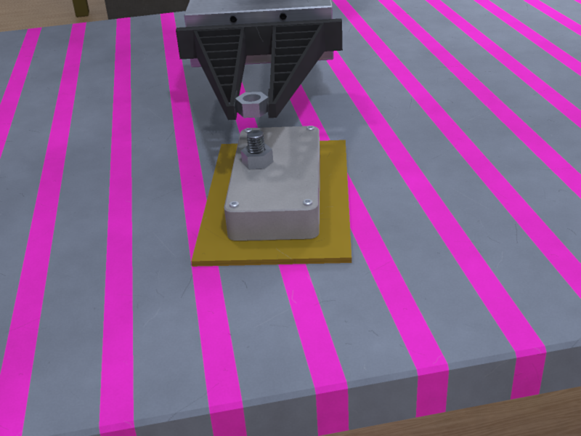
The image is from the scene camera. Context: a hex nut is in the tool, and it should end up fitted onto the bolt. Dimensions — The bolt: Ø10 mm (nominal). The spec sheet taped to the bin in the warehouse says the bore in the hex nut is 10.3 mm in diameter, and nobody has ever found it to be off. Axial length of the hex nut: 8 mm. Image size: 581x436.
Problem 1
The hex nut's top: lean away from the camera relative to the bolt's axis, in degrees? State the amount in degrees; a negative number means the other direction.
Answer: 0
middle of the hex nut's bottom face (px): (253, 111)
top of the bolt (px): (255, 133)
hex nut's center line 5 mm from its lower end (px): (252, 103)
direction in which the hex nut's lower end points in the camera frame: [0.06, 0.84, 0.54]
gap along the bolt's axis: 13.6 mm
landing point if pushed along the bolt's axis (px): (255, 133)
